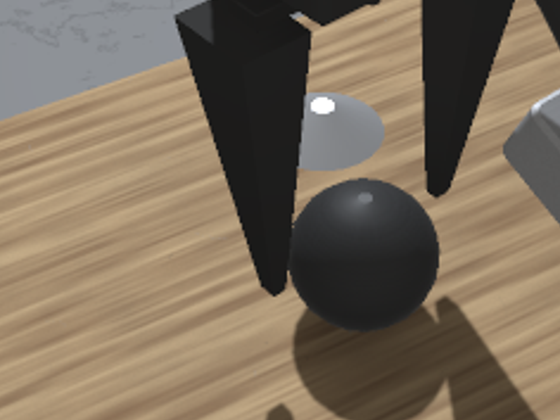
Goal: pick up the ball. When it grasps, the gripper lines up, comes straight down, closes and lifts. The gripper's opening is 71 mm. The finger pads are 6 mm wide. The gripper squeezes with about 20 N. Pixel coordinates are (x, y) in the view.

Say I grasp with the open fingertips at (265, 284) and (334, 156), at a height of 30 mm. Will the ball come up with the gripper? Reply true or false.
false
